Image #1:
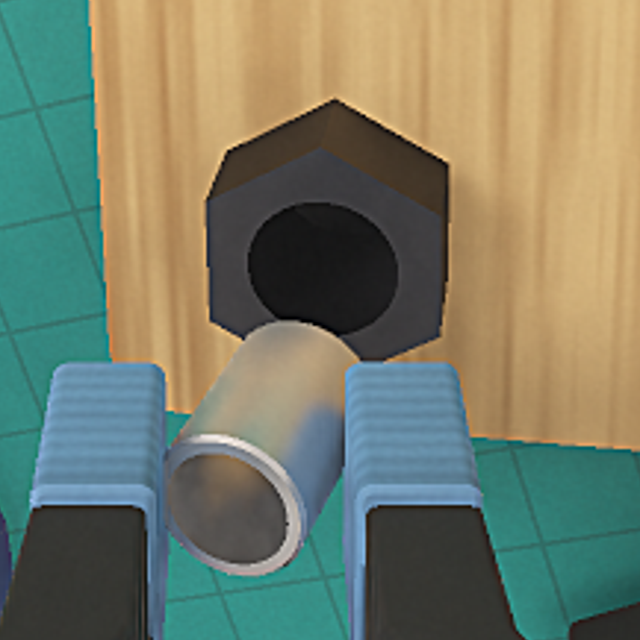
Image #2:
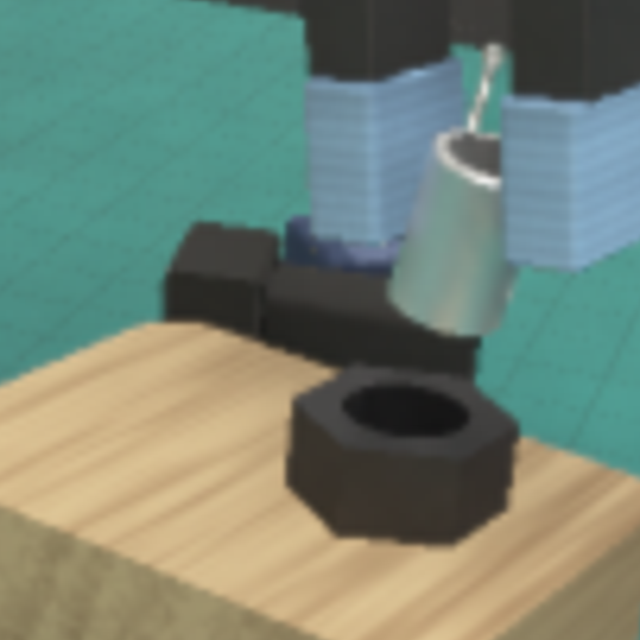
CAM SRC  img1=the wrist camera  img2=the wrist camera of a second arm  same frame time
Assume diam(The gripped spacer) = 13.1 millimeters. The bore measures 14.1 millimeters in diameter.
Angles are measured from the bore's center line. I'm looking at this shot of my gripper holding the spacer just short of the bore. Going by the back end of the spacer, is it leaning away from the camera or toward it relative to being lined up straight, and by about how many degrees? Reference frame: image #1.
Away from the camera, 3°
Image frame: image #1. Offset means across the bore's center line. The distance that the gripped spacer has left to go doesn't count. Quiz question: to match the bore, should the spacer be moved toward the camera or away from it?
Toward it
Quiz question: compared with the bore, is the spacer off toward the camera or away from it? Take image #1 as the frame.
Away from it
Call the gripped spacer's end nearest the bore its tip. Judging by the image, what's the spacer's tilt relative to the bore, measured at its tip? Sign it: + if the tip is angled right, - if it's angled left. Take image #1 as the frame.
11°
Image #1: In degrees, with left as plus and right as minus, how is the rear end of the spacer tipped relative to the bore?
+11°
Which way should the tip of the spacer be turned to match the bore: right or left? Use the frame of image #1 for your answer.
Left
